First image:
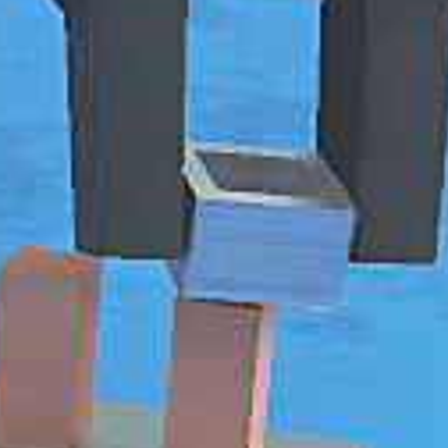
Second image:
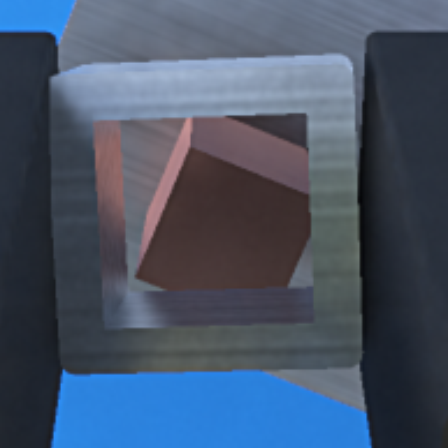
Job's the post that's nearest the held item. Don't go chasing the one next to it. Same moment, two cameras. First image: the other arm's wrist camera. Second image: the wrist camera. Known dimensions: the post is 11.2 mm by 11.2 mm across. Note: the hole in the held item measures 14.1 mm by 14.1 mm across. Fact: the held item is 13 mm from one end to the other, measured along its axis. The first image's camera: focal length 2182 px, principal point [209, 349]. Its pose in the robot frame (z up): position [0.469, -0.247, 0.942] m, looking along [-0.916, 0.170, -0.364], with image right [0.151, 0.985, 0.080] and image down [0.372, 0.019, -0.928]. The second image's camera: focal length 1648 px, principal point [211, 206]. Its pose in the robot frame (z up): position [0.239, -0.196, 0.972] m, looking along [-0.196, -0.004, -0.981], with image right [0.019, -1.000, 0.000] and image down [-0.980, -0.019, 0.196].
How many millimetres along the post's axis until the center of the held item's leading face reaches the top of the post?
4 mm

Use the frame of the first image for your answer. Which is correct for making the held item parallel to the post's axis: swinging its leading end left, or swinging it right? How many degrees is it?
right, 5 degrees

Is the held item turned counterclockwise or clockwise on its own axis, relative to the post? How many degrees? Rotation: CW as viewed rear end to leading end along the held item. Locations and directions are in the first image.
counterclockwise, 25 degrees

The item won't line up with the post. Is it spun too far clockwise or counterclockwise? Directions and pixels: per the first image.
It's spun 25° too far counterclockwise.

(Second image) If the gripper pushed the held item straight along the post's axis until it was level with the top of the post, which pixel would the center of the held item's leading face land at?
[217, 186]

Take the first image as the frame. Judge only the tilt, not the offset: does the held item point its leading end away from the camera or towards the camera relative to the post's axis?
away

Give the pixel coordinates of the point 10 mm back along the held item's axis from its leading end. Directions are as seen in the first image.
[256, 196]

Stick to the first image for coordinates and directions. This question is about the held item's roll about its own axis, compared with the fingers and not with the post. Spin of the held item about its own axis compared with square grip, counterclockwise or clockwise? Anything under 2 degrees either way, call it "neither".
counterclockwise

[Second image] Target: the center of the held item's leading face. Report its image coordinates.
[218, 196]

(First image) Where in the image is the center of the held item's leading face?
[243, 271]

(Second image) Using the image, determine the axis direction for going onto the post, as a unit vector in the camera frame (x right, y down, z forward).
[0.00, -0.20, 0.98]

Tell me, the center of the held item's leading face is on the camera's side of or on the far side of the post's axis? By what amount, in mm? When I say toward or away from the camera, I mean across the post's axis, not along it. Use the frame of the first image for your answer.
camera's side, 4 mm

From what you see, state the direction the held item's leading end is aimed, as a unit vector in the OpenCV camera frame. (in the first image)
[-0.16, 0.90, 0.40]

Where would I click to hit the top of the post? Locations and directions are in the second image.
[229, 239]

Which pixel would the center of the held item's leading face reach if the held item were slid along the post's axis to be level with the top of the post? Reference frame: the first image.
[240, 301]

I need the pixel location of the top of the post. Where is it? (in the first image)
[227, 290]

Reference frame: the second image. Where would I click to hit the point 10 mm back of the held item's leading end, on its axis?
[207, 215]

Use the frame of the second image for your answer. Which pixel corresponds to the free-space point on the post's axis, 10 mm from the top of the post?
[230, 270]

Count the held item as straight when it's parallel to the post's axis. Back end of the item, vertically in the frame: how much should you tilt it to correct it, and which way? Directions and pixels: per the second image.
3°, down

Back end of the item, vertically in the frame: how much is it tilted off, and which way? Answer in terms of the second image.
3°, up

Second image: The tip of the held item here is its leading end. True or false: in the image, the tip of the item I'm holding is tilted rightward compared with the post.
True

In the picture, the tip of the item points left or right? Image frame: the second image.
right
